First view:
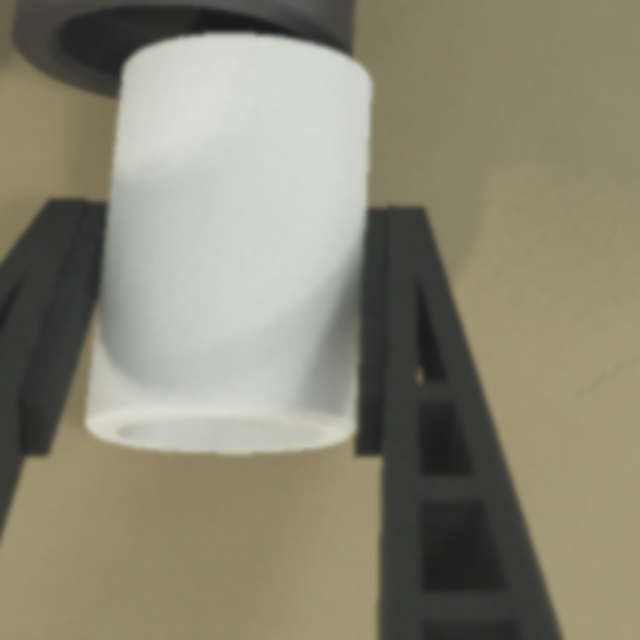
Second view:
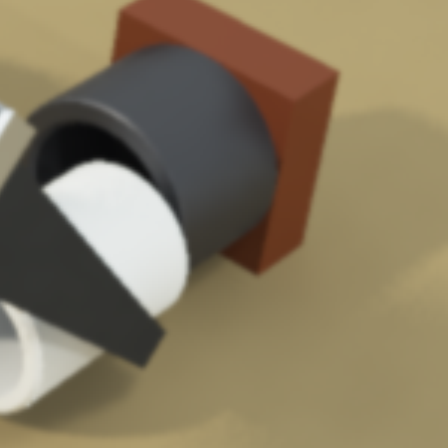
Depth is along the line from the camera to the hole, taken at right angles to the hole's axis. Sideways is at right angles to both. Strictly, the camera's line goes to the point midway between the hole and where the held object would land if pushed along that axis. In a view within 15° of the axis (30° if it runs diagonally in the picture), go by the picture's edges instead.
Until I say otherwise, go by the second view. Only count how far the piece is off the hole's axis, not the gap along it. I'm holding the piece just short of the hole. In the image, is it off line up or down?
down
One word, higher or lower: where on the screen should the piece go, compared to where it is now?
higher
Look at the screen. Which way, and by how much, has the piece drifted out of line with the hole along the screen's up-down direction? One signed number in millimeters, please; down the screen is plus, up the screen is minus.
+5.9 mm
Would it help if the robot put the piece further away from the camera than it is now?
Yes
